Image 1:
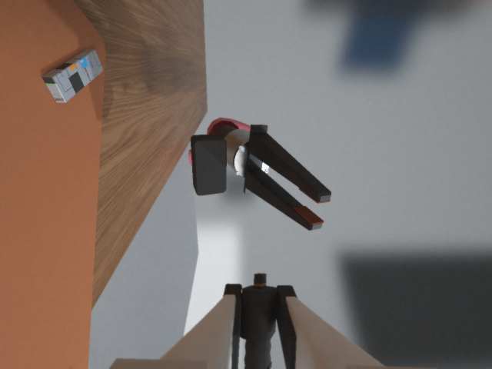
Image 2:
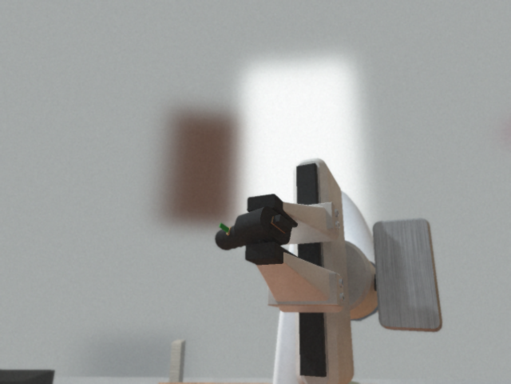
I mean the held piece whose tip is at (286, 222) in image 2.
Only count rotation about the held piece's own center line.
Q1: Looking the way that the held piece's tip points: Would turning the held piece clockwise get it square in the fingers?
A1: yes
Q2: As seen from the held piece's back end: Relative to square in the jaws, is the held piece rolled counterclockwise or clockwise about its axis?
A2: counterclockwise
